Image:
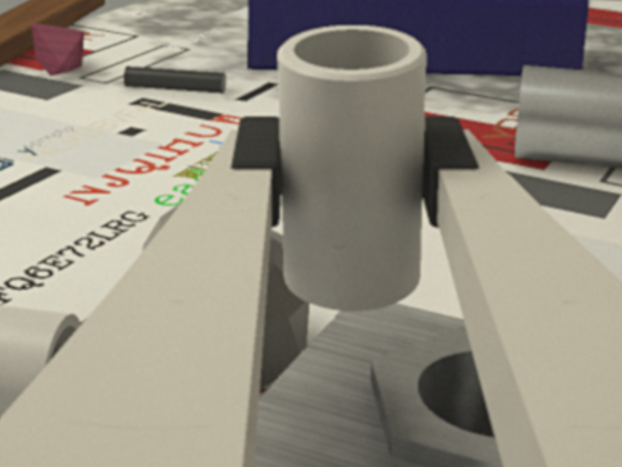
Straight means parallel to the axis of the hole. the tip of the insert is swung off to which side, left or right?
right
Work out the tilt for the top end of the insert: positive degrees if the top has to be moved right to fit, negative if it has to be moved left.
+1.9°
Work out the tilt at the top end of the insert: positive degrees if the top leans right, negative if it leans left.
-1.9°
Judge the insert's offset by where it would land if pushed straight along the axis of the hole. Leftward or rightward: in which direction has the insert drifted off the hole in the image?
Leftward
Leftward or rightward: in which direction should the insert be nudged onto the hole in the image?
Rightward
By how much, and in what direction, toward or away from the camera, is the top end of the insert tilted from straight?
5.4° toward the camera
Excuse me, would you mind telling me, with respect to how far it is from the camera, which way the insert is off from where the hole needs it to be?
Too far from the camera
